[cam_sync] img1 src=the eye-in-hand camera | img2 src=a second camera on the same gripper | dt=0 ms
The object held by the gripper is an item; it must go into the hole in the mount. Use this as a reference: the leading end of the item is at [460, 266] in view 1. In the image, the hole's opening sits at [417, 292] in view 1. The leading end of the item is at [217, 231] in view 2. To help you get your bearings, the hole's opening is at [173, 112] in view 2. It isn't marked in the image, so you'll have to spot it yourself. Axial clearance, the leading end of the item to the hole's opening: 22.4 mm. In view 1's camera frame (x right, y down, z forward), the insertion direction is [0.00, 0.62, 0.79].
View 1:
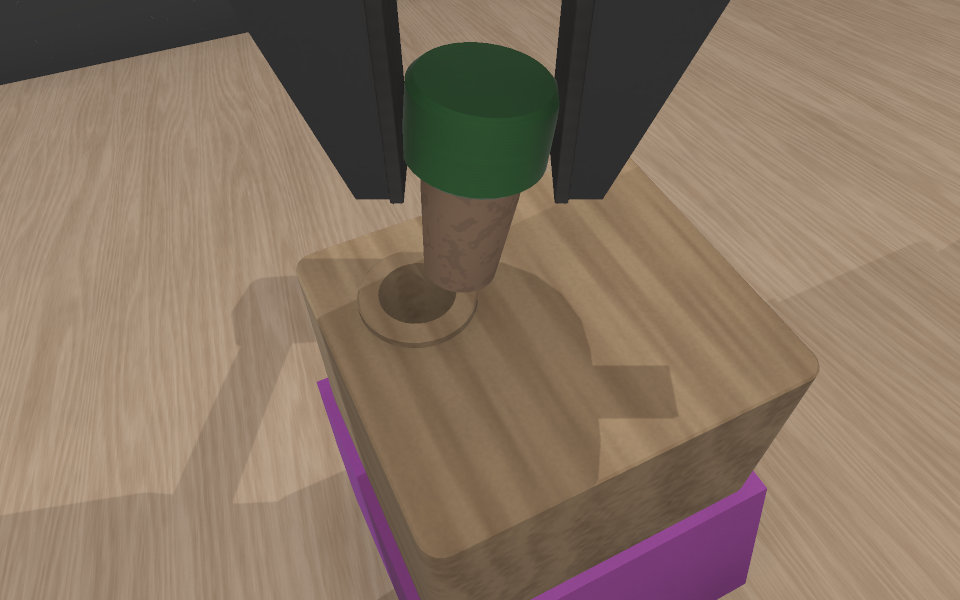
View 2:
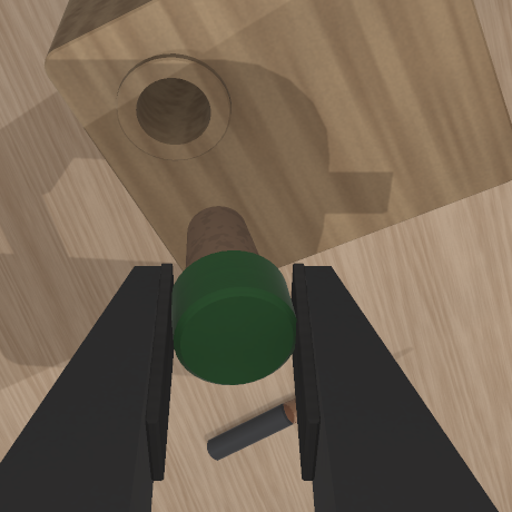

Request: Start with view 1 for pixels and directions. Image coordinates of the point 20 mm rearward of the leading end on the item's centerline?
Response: [473, 161]

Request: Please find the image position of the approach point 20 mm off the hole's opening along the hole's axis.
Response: [409, 218]

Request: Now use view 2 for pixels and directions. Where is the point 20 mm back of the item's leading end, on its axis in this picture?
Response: [228, 294]

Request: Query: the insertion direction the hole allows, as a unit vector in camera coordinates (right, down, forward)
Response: [0.00, -0.64, 0.77]

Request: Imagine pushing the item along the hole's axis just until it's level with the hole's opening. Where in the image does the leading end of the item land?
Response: [218, 167]

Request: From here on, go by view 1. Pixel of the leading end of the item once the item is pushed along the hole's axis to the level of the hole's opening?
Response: [462, 348]

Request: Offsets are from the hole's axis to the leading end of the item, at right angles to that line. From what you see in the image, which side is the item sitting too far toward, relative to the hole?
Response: The right

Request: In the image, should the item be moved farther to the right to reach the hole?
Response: No

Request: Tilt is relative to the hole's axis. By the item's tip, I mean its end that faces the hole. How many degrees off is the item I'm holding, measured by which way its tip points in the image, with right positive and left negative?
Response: -7°

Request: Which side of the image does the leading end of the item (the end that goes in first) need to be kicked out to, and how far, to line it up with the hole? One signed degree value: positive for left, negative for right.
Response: -7°

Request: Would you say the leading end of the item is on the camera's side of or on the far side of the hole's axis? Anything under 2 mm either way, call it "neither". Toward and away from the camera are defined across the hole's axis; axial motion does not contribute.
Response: Camera's side

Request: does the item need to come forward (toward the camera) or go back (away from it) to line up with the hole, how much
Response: back, 13.7 mm

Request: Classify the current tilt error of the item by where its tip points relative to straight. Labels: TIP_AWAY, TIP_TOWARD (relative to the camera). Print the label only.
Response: TIP_TOWARD
